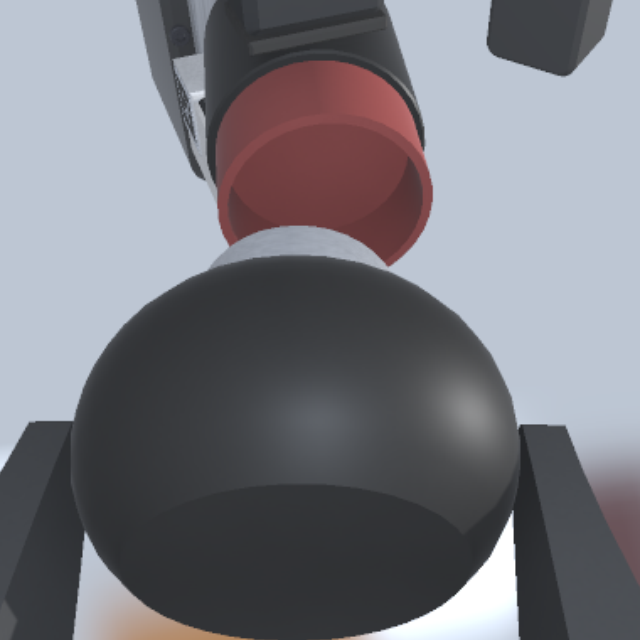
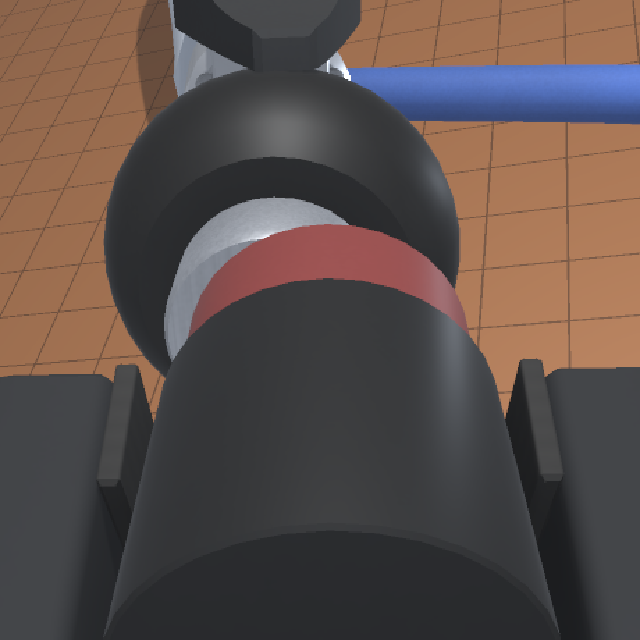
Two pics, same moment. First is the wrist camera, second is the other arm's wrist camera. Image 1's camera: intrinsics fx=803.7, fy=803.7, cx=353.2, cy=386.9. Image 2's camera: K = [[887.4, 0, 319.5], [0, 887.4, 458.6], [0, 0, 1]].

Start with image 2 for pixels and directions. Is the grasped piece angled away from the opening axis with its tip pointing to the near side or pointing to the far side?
Near side

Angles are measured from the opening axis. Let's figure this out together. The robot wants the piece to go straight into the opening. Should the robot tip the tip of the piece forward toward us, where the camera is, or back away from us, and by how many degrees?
Back away from us, 5.2 degrees.

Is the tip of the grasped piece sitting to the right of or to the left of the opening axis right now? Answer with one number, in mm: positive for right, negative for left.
-7.0

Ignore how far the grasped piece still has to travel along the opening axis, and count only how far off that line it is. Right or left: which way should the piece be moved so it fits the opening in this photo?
right

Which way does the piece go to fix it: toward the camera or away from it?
Toward the camera, 6.1 mm.

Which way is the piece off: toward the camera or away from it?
Away from the camera, 6.1 mm.
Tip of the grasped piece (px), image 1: (300, 298)
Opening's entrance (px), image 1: (326, 209)
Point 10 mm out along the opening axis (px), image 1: (333, 251)
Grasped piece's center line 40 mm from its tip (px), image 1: (299, 526)
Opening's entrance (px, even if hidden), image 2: (328, 354)
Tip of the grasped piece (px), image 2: (275, 340)
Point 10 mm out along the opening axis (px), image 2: (328, 311)
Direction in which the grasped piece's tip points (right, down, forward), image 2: [0.00, 0.58, -0.82]
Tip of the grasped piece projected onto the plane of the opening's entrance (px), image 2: (271, 392)
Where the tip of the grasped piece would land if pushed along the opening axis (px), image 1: (293, 247)
